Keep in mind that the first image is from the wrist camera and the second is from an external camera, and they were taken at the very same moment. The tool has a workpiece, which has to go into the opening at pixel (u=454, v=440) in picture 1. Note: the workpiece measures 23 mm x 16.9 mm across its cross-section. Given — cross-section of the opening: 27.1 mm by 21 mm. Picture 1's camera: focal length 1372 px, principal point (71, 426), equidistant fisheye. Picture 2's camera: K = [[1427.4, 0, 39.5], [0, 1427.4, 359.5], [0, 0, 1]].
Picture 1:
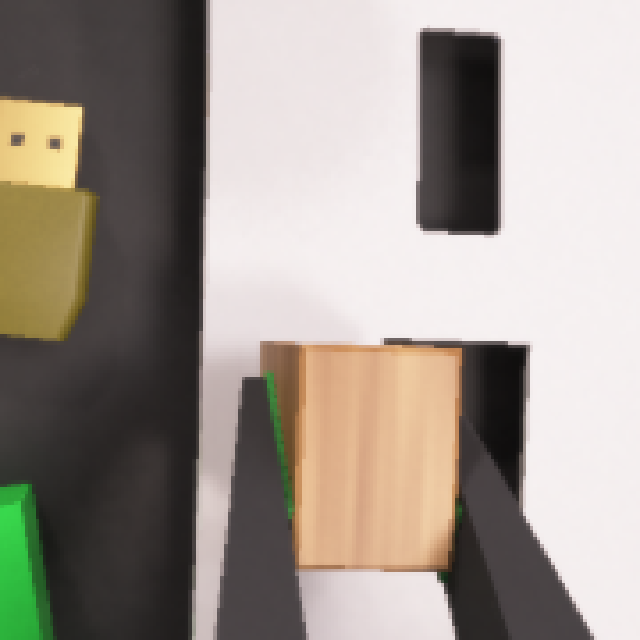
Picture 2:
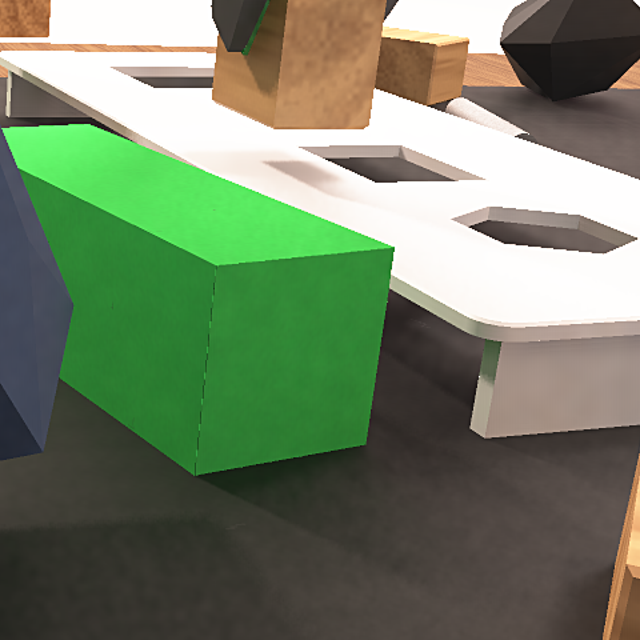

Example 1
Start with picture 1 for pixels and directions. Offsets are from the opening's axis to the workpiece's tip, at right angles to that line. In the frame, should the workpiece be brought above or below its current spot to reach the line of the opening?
Below

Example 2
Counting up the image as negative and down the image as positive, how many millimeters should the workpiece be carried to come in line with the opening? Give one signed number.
+1.6 mm

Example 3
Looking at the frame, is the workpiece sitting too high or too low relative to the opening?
Too high

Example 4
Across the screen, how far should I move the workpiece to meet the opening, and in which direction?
19.5 mm to the right

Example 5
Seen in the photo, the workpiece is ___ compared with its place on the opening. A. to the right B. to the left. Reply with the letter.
B
